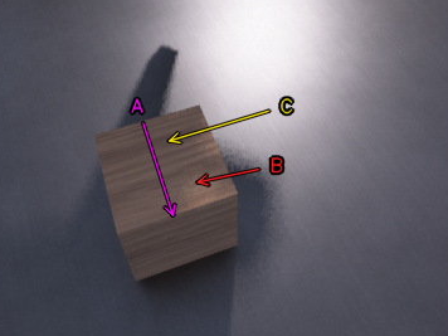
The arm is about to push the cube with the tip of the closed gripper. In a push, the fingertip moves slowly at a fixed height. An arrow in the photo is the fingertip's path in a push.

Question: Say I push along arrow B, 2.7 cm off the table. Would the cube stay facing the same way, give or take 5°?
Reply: Yes

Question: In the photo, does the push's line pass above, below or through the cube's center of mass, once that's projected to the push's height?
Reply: Through it

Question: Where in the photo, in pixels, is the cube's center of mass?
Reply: [168, 192]

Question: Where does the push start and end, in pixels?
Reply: From [259, 169] to [197, 182]
